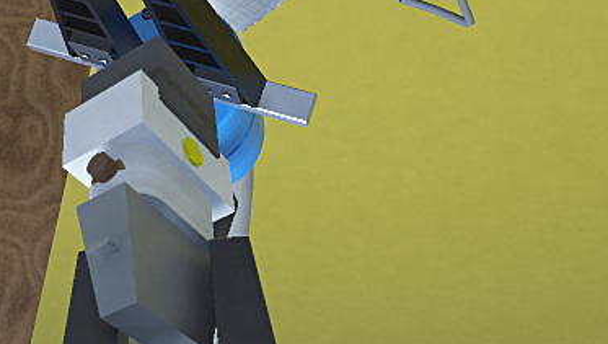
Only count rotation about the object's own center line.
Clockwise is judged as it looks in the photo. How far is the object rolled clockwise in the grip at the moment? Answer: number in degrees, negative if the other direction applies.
-30
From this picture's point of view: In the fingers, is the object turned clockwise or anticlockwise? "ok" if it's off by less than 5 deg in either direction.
anticlockwise
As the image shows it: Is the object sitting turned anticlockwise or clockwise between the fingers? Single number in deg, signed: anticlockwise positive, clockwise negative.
30
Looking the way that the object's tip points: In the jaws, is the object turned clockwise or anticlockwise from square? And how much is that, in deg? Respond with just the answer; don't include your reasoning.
anticlockwise, 30 deg
